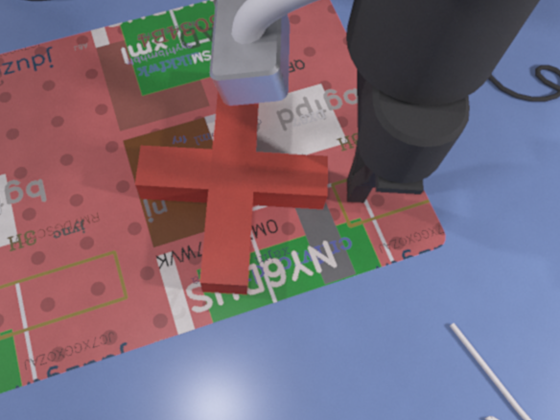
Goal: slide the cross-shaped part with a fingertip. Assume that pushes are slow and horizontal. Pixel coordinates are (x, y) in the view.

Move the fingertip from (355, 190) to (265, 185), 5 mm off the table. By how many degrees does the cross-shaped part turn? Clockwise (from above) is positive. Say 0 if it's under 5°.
0
